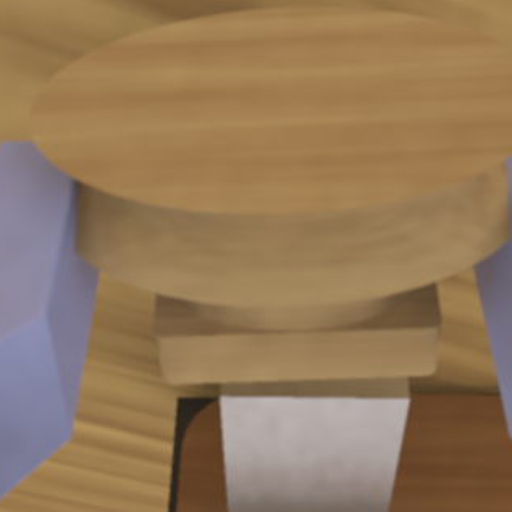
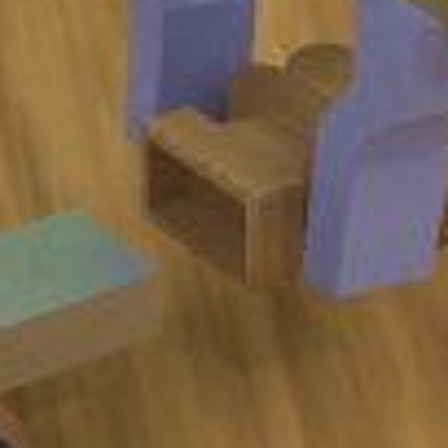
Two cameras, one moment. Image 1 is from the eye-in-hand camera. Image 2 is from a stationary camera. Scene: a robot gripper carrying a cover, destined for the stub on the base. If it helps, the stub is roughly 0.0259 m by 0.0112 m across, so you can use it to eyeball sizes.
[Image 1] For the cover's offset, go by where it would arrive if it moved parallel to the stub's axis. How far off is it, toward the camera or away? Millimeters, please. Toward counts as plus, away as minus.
+4.7 mm

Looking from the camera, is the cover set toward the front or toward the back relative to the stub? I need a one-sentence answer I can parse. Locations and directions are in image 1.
It is set toward the front.

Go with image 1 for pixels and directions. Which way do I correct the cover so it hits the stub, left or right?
right

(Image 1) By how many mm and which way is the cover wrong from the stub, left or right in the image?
2.4 mm left

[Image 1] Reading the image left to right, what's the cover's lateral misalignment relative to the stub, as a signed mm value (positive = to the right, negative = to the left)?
-2.4 mm

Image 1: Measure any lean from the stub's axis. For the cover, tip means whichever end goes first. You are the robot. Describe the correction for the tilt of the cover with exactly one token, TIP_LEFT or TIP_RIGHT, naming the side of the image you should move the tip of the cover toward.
TIP_LEFT

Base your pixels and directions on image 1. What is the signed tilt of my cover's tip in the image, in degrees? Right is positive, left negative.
3°

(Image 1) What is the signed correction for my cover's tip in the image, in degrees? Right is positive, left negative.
-3°

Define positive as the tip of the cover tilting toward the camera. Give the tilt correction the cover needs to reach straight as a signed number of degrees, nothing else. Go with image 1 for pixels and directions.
-2

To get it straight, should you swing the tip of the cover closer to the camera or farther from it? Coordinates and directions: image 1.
farther
